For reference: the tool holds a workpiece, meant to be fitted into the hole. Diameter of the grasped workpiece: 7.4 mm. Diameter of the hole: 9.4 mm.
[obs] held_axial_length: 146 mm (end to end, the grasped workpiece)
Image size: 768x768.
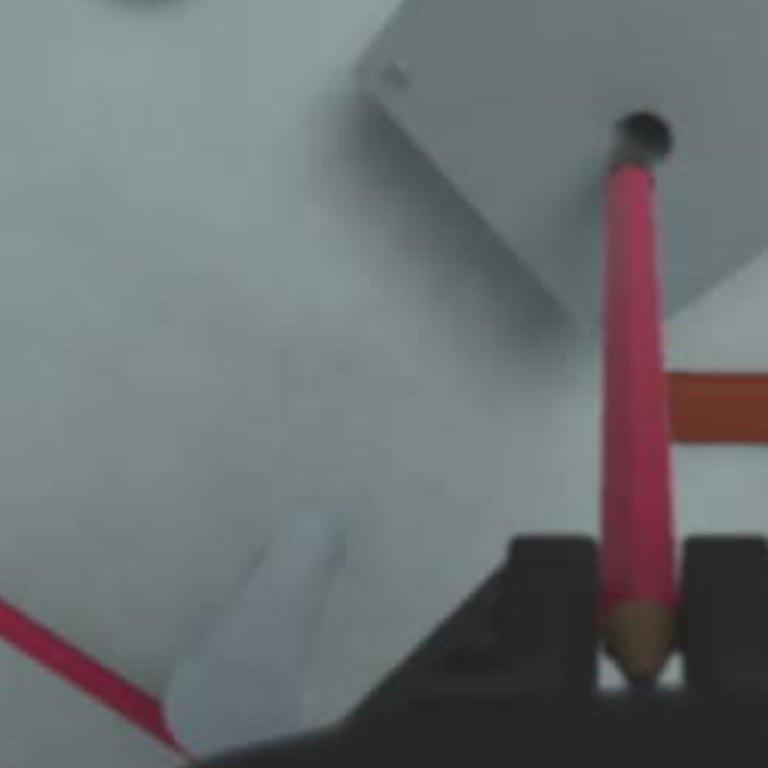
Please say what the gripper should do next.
Tilt the workpiece's back end 4° left and 6° to the far side, pivoting on its leading end. Move the workpiece 1.5 mm right and 1.3 mm to the near side. Then slide it straight in.
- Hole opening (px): (642, 140)
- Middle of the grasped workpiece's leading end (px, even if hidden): (629, 160)
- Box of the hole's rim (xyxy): [613, 113, 671, 167]
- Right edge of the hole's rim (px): (670, 146)
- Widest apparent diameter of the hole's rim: 57 px
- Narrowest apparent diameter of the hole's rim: 54 px
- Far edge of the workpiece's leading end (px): (626, 176)
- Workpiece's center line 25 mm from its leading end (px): (630, 208)
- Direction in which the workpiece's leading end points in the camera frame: [0.02, -0.32, 0.95]
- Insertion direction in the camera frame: [0.10, -0.40, 0.91]
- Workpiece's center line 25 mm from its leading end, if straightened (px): (616, 221)
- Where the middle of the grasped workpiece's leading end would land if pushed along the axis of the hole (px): (632, 146)
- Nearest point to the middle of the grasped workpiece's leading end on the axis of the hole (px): (639, 154)
